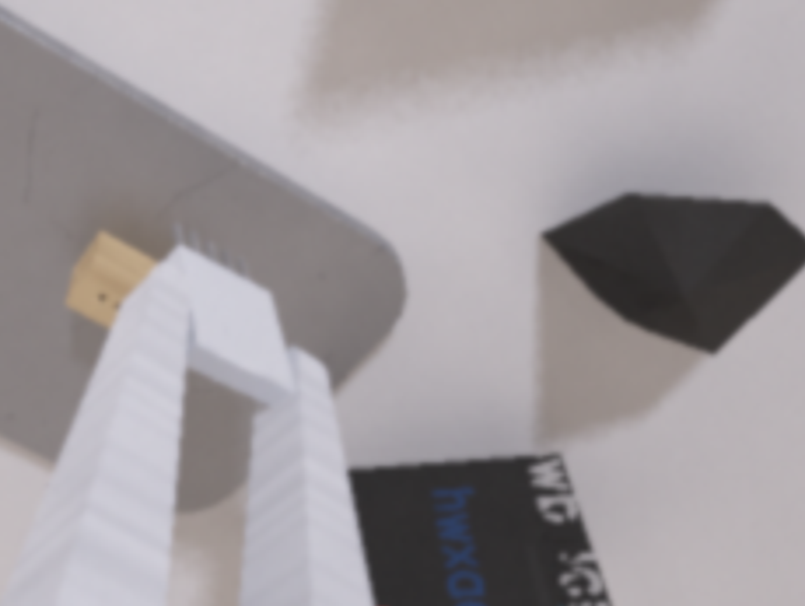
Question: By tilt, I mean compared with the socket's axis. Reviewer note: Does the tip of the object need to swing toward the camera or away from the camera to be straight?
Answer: The tip needs to swing 4° away from the camera.
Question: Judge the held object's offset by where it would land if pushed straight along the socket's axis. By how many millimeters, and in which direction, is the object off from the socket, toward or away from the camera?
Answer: 15.0 mm toward the camera
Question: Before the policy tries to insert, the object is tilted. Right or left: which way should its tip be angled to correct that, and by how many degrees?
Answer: Right, 10 degrees
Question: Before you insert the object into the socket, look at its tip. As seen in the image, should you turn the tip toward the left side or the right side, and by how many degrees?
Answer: The right side, 10 degrees
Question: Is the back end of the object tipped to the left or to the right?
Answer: right
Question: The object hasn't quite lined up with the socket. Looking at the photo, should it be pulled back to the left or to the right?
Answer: It should be pulled back to the left.
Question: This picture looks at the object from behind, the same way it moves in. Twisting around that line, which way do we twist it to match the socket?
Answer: Counterclockwise.
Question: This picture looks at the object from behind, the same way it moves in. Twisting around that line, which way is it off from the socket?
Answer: Clockwise.
